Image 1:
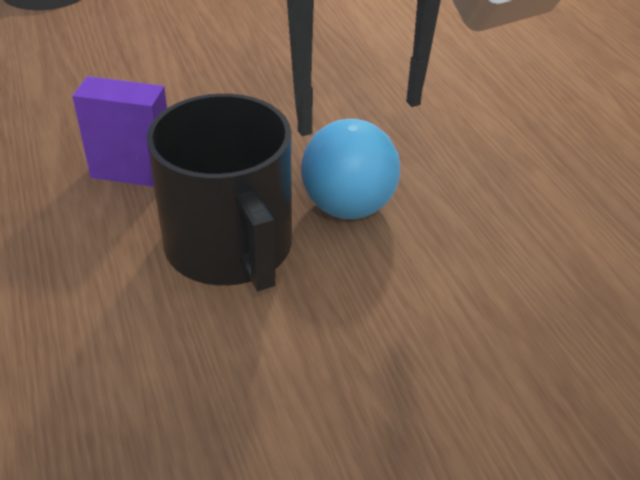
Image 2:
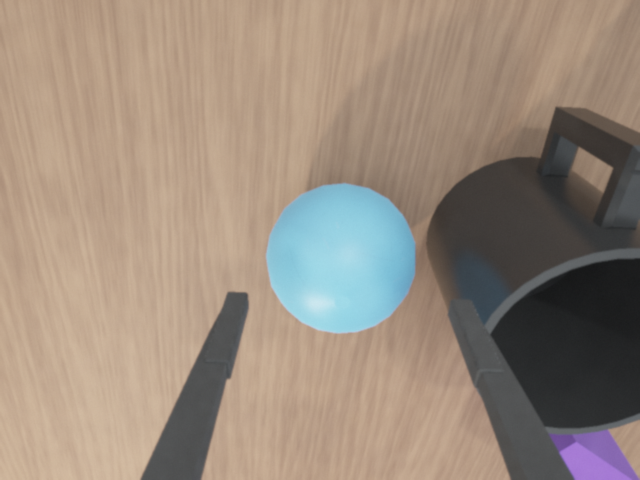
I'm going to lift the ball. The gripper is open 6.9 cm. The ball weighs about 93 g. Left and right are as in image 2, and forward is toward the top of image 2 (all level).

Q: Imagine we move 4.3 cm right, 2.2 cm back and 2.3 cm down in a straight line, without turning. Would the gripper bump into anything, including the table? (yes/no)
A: yes
